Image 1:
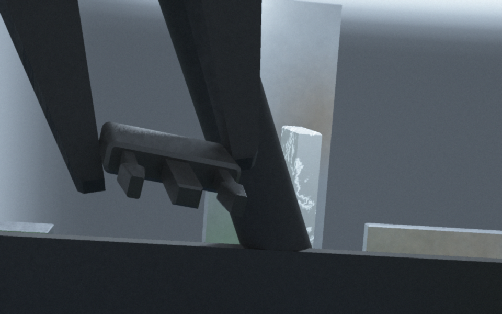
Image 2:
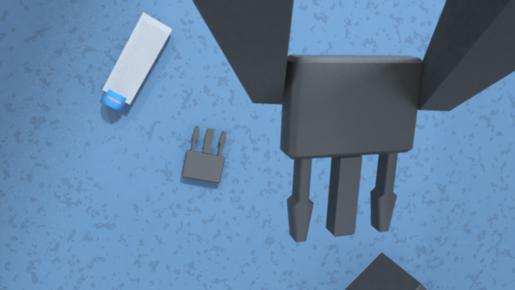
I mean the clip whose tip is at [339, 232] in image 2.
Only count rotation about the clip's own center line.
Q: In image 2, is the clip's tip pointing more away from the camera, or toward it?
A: Away

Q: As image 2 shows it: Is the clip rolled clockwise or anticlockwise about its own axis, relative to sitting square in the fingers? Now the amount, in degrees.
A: 19° anticlockwise
